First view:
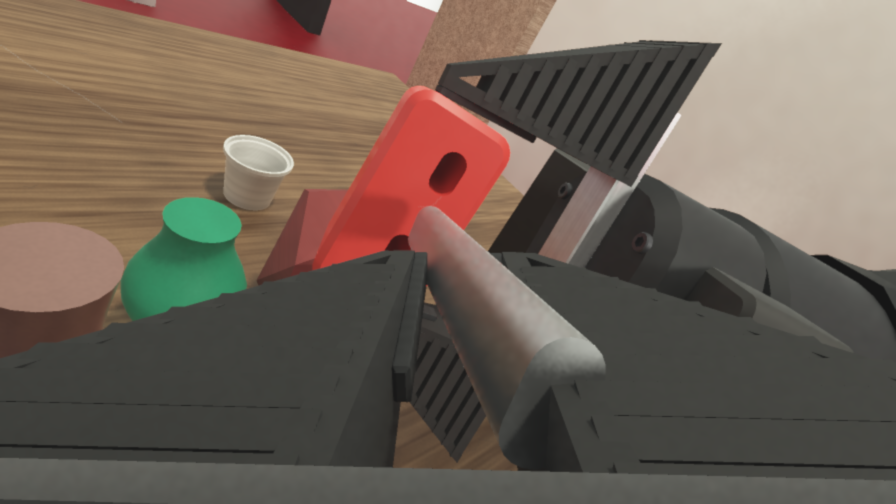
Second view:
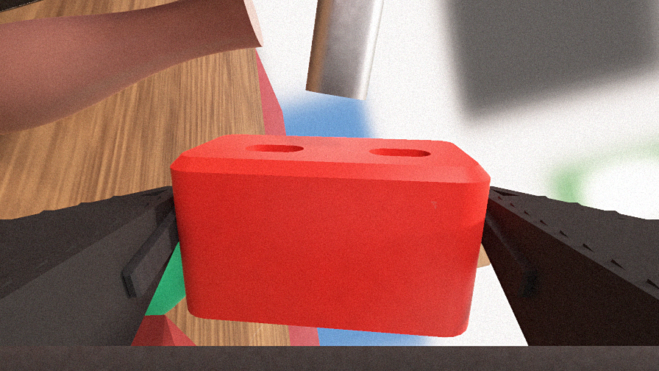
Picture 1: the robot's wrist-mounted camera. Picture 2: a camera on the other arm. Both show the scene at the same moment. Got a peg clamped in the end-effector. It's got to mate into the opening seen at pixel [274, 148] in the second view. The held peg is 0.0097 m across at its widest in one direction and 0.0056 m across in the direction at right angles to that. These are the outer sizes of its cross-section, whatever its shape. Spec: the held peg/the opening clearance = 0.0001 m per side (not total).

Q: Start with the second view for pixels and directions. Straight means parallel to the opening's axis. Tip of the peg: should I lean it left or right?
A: Right.
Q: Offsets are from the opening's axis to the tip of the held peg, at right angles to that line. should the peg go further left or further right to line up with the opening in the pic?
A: further left
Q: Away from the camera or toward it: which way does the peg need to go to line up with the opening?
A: away
